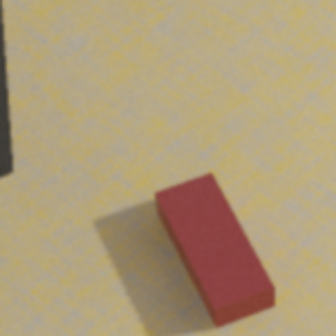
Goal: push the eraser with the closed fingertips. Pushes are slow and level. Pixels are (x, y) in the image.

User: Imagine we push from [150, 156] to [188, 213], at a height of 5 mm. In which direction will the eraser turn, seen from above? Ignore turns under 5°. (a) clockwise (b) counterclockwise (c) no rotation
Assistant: c
